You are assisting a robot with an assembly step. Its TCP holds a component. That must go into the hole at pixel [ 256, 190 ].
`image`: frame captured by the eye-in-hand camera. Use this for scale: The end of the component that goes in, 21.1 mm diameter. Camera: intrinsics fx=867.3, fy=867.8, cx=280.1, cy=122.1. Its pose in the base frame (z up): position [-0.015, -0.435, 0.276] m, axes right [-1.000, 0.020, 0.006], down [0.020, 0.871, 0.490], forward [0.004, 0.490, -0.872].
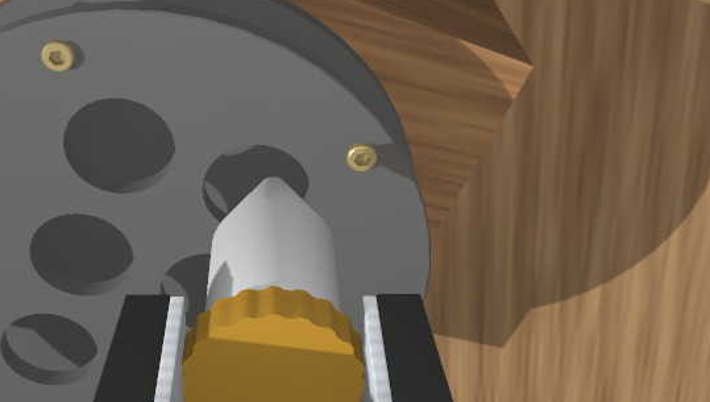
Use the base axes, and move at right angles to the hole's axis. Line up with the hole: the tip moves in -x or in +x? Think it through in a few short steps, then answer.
Move right ≈ -3.4 mm, along [-1.00, 0.04, 0.00]
Move away from the camera ≈ 13.3 mm, along [0.04, 1.00, 0.00]
x: -3.4 × -1.0 + 13.3 × 0.04 = 3.9 mm
=> +x
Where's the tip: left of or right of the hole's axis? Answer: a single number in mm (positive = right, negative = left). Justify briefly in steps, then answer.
Tip at (273, 188), hole at (256, 190)
Gap along the axis ≈ 19.0 mm
Pushed straight in, it lands at (273, 138)
Its miss has a component of 16.1 px right
Scale that way ≈ 4.67 px/mm
Offset = 16.1 / 4.67 = 3.4 mm
=> +3.4
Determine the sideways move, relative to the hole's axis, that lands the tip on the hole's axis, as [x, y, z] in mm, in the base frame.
[4.0, 13.2, 0.0]
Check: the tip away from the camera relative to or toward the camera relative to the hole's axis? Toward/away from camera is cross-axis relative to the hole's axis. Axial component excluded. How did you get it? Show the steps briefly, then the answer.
Tip at (273, 188), hole at (256, 190)
Gap along the axis ≈ 19.0 mm
Pushed straight in, it lands at (273, 138)
Its miss has a component of 52.9 px toward the camera
Scale that way ≈ 3.96 px/mm
Offset = 52.9 / 3.96 = 13.4 mm
=> toward
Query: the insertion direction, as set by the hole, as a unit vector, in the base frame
[0.00, 0.00, -1.00]
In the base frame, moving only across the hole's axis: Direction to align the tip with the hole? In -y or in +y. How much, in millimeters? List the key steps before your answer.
Move right ≈ -3.4 mm, along [-1.00, 0.04, 0.00]
Move away from the camera ≈ 13.3 mm, along [0.04, 1.00, 0.00]
y: -3.4 × 0.04 + 13.3 × 1.0 = 13.2 mm
=> +y, 13.2 mm
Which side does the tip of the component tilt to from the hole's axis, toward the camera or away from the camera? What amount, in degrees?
0°
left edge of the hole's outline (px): (202, 190)
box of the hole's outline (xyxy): [202, 144, 310, 234]
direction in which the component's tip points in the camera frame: [-0.01, -0.49, 0.87]
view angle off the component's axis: 34°
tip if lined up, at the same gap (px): (254, 244)
